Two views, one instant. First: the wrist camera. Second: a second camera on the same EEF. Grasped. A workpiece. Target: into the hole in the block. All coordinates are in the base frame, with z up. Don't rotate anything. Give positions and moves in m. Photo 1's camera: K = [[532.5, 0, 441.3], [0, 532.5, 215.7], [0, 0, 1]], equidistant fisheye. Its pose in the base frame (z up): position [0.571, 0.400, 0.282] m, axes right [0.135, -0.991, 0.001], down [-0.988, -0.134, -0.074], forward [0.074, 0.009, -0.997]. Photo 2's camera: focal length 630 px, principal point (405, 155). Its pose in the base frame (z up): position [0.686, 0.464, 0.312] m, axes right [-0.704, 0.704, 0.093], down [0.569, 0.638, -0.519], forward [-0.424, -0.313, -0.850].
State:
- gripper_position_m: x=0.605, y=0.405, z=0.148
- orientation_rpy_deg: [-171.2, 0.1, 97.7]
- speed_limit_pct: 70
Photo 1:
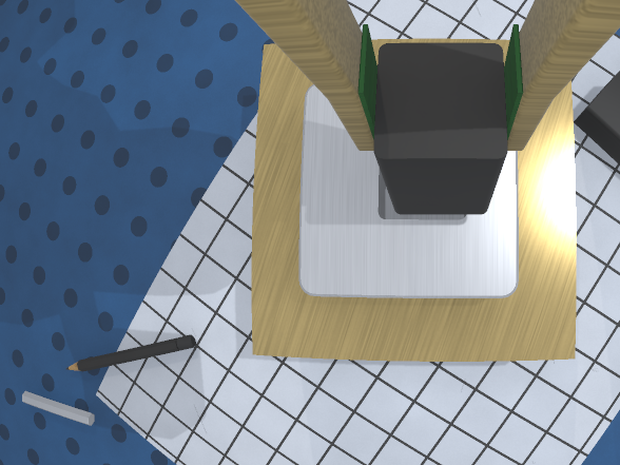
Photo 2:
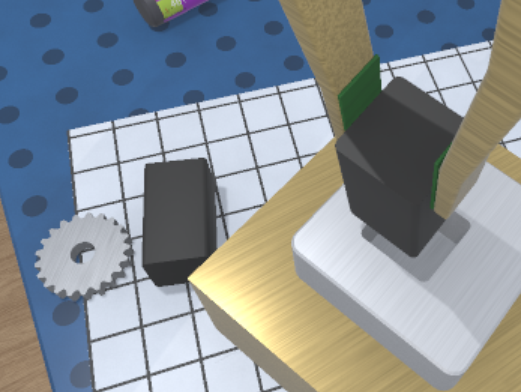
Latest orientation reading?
[-171.2, 0.1, 97.7]
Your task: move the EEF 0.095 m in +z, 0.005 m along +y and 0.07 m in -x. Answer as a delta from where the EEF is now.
x=-0.070, y=0.005, z=0.095
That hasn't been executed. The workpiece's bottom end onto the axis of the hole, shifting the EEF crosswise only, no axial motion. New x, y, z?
x=0.604, y=0.411, z=0.148
